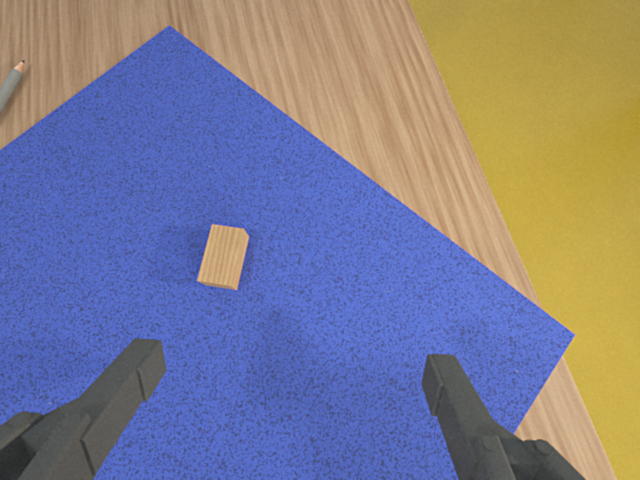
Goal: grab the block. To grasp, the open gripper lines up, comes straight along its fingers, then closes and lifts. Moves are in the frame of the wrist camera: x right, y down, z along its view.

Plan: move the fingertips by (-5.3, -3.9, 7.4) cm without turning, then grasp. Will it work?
Yes

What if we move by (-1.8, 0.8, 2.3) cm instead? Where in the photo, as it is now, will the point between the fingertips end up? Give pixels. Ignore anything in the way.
(260, 359)

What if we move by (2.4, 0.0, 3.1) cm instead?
(345, 339)

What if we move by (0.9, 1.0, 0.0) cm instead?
(314, 387)
